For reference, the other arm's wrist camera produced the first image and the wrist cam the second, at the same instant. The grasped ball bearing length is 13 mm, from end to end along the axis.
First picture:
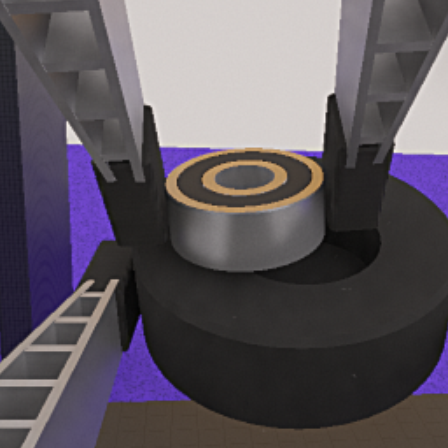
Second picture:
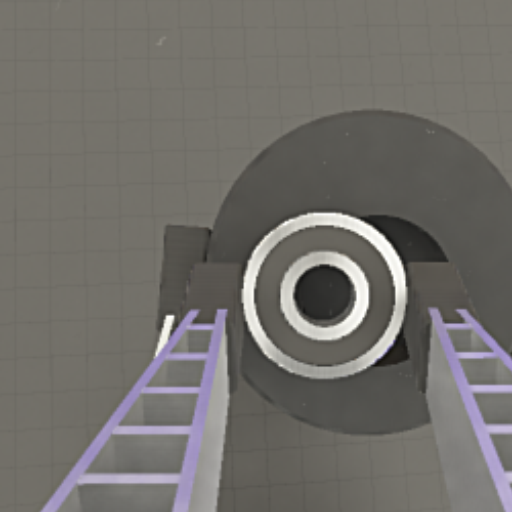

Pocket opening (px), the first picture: [303, 236]
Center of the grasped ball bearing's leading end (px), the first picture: [248, 230]
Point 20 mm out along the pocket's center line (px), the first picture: [306, 155]
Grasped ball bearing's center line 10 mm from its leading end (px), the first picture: [245, 189]
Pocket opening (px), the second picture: [377, 291]
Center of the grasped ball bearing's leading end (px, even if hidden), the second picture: [322, 291]
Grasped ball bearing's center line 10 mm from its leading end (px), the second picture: [324, 294]
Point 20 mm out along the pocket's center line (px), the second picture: [391, 308]
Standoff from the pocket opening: 1.9 mm
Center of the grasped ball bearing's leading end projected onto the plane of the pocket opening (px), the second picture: [322, 290]
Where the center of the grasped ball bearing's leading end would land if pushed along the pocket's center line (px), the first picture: [248, 238]
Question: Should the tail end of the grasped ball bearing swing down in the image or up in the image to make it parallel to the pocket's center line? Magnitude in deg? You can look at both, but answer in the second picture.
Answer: Down, 6°
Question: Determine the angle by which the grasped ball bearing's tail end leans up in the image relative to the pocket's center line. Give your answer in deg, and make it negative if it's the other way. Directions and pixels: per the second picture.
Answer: 6
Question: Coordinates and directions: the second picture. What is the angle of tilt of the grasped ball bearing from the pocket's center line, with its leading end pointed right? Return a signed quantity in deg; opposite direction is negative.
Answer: 2
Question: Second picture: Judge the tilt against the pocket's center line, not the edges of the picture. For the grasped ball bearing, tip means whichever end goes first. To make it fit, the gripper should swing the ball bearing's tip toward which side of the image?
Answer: Left
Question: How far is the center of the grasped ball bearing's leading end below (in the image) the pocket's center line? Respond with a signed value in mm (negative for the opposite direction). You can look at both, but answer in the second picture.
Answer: -0.3
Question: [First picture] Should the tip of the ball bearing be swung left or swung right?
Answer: It should be swung left.
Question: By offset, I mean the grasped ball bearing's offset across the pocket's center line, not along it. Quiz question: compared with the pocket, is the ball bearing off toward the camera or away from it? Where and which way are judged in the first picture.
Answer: Toward it
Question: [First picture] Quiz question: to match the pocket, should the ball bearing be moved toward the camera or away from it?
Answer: Away from it
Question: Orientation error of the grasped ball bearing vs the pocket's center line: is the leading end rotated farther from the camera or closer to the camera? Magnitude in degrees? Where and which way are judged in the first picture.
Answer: Closer, 6°
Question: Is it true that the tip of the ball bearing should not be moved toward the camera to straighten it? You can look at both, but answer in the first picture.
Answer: Yes
